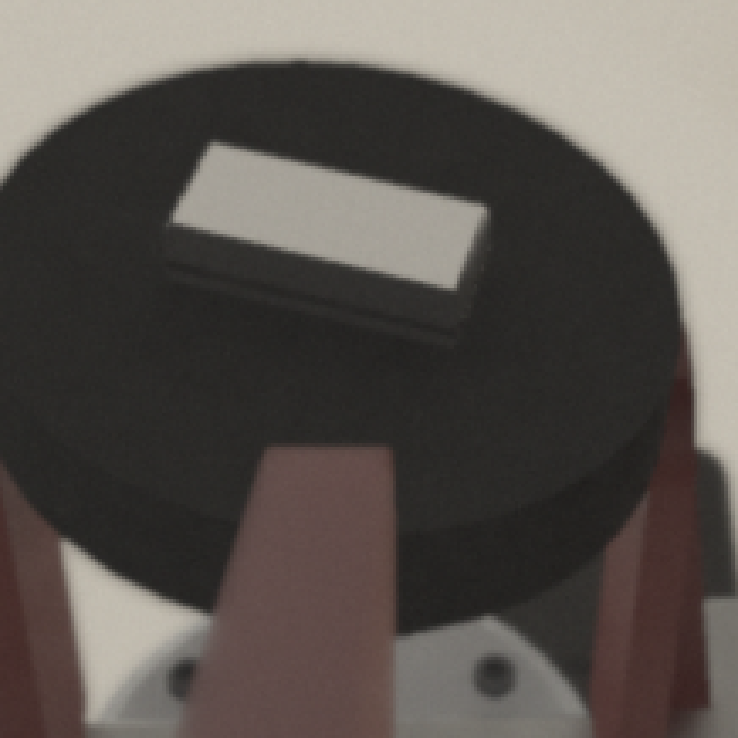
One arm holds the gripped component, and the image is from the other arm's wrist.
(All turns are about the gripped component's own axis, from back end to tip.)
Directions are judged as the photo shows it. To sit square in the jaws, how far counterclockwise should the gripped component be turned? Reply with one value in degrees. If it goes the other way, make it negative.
16
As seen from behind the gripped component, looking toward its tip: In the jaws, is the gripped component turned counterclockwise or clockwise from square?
counterclockwise
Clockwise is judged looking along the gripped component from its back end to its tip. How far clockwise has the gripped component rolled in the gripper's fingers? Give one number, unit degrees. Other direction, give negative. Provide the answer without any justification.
-16
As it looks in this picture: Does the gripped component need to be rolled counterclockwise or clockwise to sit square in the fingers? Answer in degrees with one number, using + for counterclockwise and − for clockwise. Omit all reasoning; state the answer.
16
